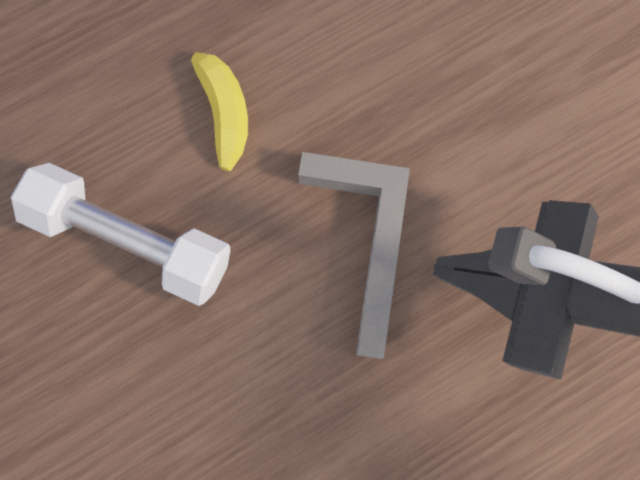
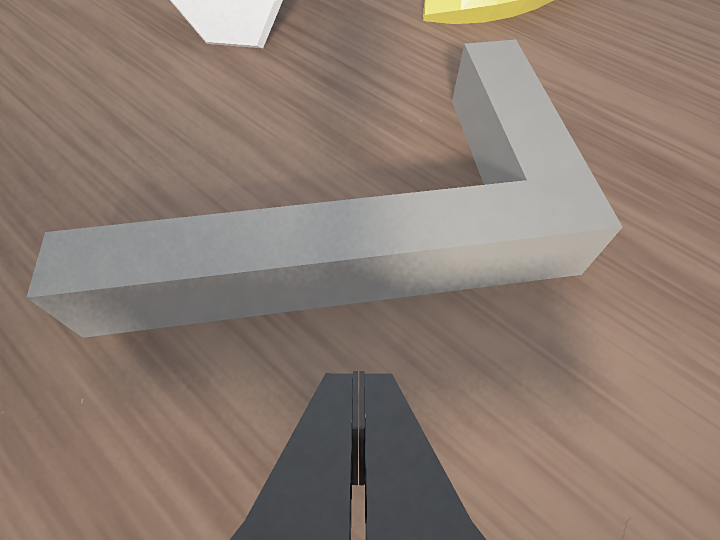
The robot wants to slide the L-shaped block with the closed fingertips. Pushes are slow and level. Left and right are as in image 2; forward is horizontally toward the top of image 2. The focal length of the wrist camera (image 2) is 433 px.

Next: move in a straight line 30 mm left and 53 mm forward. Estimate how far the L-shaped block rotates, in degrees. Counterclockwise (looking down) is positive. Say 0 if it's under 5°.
-16

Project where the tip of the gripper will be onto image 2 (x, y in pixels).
[261, 221]

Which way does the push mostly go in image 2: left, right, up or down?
up
